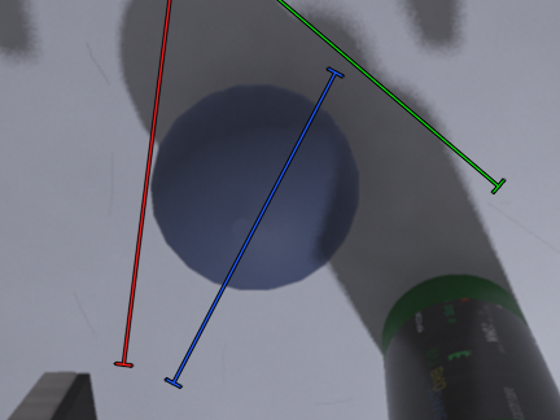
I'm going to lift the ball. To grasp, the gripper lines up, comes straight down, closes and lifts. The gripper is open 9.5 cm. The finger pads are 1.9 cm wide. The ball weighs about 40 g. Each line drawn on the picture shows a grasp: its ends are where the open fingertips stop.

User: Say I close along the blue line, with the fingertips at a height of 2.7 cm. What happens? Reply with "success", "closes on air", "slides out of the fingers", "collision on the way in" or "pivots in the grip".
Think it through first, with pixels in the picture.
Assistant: Open fingertips: (173, 383) and (335, 72)
Way in: clear.
The fingers overlap it by 2.3 cm from their tips.
Width at the pads: 5.0 cm
Once gripped, the pads press on it about 10° from head-on.
Weight: about 40 g
Center of mass: (256, 187), 0.4 cm horizontally from the middle of where it's gripped
The pads can hold that.
Answer: success
